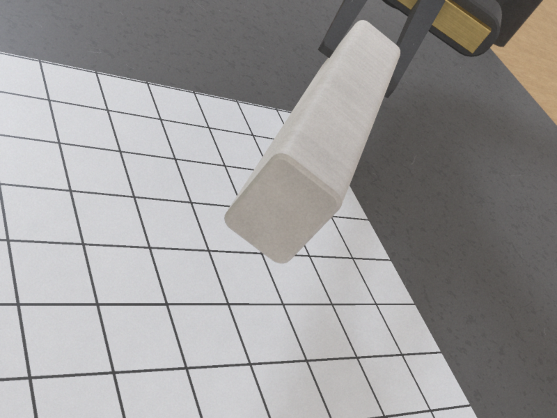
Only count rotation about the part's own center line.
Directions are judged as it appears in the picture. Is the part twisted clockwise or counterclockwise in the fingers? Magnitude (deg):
4° clockwise
